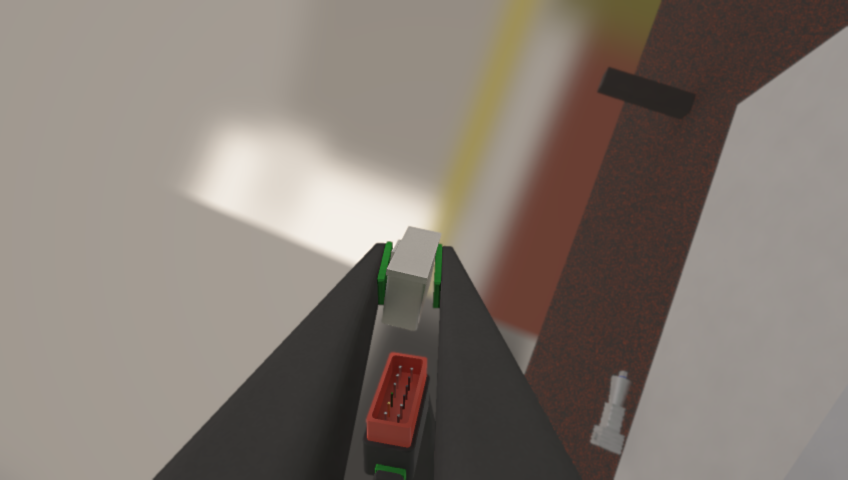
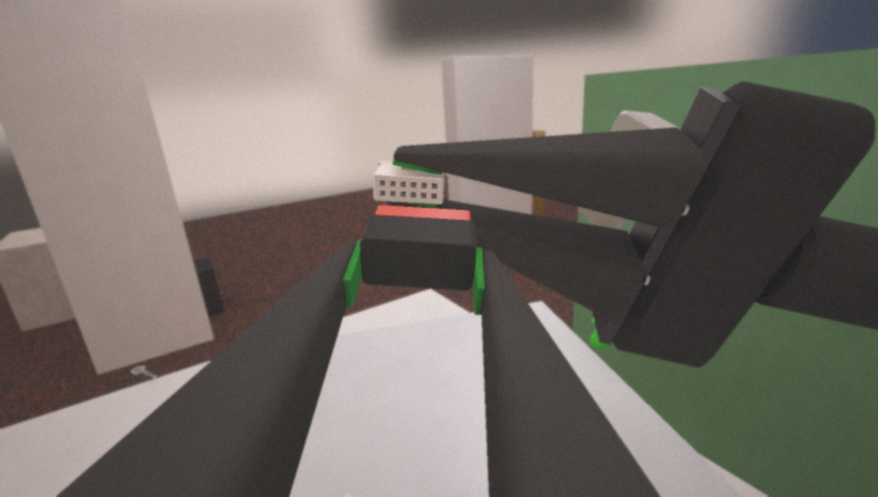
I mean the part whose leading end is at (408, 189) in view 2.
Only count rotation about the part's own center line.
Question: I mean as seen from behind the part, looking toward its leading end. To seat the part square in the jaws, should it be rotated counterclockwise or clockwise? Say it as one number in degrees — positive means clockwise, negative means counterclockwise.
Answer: -7
